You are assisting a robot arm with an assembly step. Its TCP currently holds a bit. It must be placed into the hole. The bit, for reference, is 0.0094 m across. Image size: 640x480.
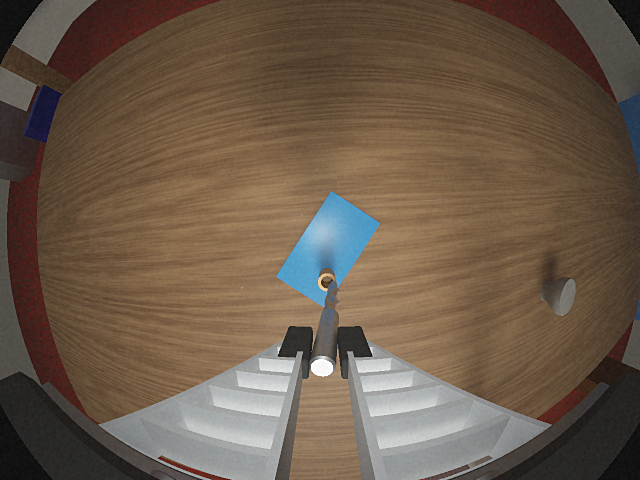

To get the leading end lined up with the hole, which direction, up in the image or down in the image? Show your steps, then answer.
Leading end at (334, 286), hole at (327, 282)
Gap along the axis ≈ 4.1 mm
Pushed straight in, it lands at (334, 285)
Its miss has a component of 2.7 px down in the image
Scale that way ≈ 1.26 px/mm
Offset = 2.7 / 1.26 = 2.1 mm
So: Up
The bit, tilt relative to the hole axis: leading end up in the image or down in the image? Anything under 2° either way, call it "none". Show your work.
Leading end at (334, 286)
50 mm back along its center line: (330, 311)
If it were straight, that would be at (338, 306)
The difference has a component of 5.2 px down in the image
At about 1.72 px/mm, that's 5.2 / 1.72 = 3.0 mm
Its back end leans asin(3.0 / 50) = 3° that way, so its leading end points up in the image
So: Up
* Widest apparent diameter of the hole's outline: 13 px
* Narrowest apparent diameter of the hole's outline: 12 px
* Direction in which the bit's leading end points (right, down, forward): [0.08, -0.06, 0.99]
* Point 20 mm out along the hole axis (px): (327, 288)
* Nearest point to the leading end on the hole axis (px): (327, 283)
